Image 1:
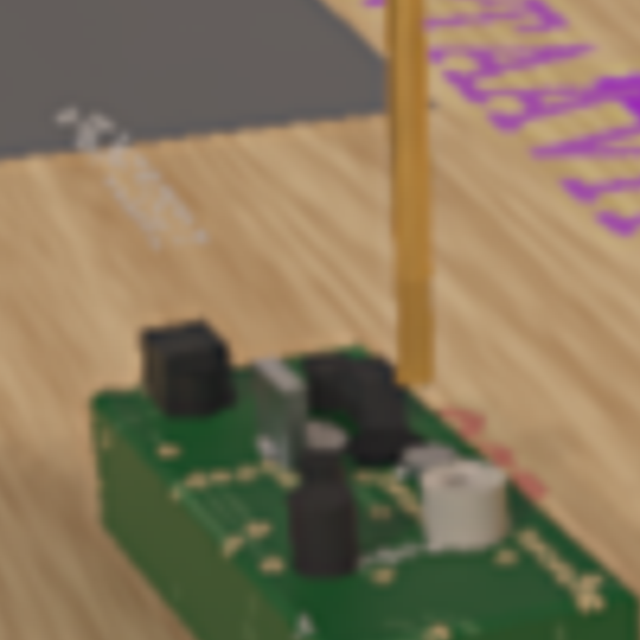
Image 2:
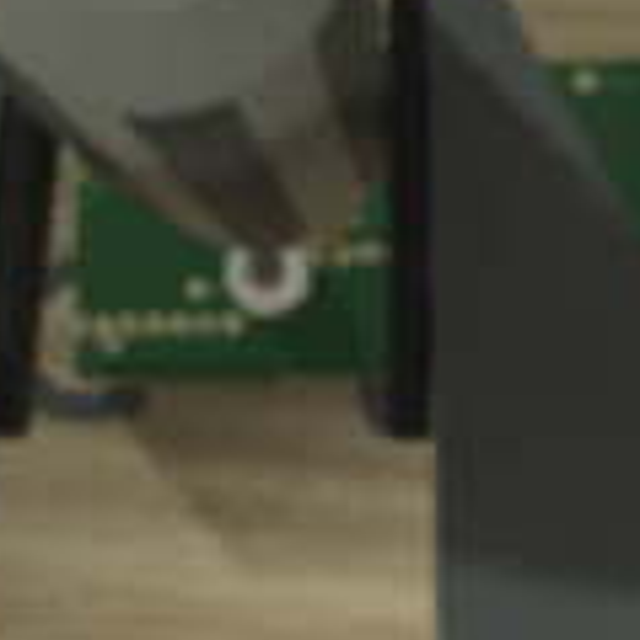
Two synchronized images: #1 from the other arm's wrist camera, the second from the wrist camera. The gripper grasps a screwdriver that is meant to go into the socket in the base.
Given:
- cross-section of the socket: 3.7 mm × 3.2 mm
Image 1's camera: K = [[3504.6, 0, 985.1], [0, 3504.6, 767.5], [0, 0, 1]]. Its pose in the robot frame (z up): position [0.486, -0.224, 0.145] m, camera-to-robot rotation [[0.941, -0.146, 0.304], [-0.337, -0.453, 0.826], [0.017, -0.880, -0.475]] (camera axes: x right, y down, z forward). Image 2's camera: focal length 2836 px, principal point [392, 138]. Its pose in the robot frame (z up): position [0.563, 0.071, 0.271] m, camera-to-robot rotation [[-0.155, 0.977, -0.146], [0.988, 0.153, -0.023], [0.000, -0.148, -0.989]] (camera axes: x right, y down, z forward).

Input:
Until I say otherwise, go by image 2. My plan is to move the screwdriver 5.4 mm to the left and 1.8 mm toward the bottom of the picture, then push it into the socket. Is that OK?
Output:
Yes. It's already straight, so go ahead.
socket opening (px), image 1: [463, 477]
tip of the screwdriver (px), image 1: [416, 381]
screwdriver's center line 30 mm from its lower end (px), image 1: [406, 47]
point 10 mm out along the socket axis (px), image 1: [457, 371]
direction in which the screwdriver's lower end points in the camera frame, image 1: [-0.05, 0.88, 0.48]
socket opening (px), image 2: [266, 271]
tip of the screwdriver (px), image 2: [325, 241]
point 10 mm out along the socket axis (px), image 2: [261, 259]
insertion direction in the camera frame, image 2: [0.00, 0.15, 0.99]
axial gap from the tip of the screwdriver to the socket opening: 7.4 mm
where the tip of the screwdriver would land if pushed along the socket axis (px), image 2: [327, 250]
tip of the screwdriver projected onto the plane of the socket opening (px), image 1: [421, 459]
